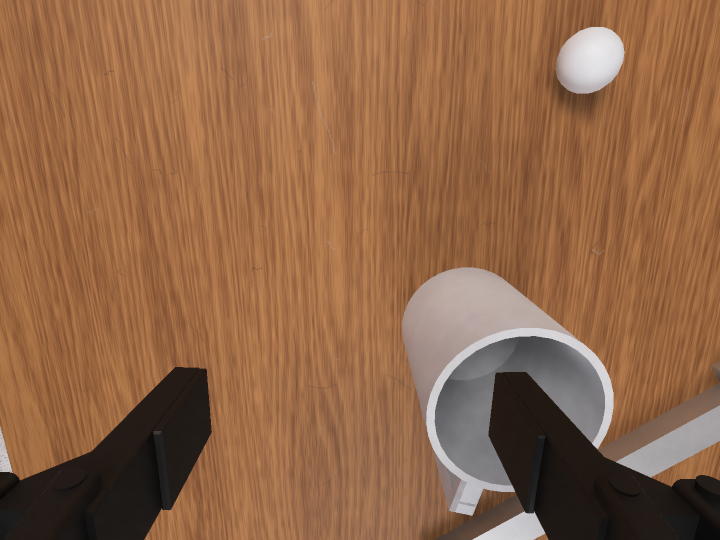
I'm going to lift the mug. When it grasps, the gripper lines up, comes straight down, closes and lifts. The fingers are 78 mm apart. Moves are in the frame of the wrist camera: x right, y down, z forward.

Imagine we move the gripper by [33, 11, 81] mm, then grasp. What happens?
It's held firmly, and lifts cleanly.

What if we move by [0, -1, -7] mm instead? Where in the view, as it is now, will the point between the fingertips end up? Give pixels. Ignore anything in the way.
[350, 405]

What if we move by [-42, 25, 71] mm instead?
[260, 406]
